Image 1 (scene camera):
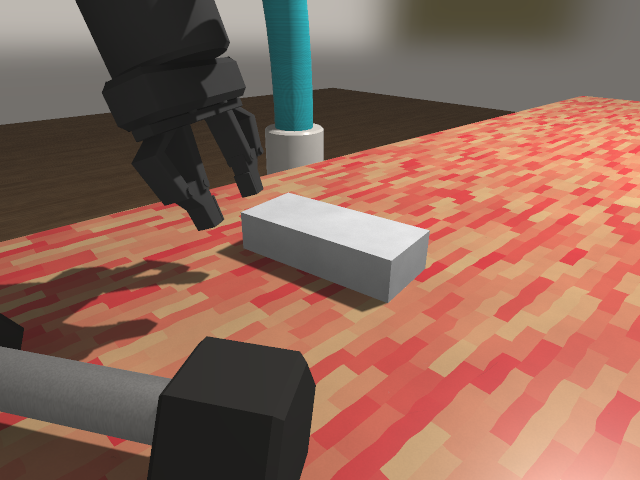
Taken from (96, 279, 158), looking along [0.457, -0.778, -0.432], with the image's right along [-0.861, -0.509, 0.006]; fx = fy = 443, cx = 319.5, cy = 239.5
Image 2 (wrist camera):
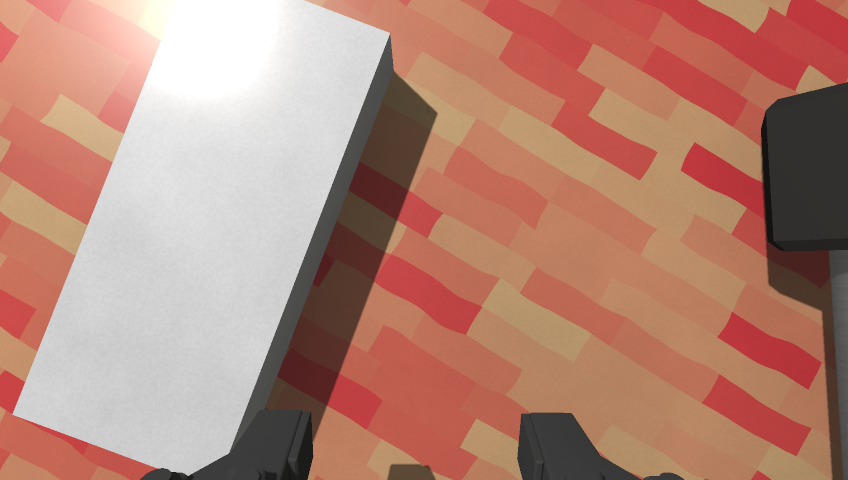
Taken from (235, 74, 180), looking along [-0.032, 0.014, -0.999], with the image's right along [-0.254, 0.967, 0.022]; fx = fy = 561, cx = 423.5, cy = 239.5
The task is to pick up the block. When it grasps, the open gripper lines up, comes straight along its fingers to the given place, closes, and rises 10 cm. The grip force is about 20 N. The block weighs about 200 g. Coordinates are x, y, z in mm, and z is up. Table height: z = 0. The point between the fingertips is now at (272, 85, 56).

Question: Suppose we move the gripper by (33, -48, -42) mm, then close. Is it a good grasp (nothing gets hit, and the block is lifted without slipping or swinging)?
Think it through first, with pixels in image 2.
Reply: Open fingertips: (147, 458) and (303, 459)
Their height above the table: 14 mm
Way in: clear.
The fingers overlap it by 16 mm from their tips.
They meet a corner or a slope.
That's too steep for friction to hold.
Answer: No

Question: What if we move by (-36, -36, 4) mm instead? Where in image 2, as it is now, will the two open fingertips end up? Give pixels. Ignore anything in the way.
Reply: (188, 231) and (400, 235)

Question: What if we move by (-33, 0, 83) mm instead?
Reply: (229, 349) and (842, 357)

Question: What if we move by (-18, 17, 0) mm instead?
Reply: (409, 372) and (613, 374)

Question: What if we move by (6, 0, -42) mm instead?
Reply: (333, 406) and (487, 408)
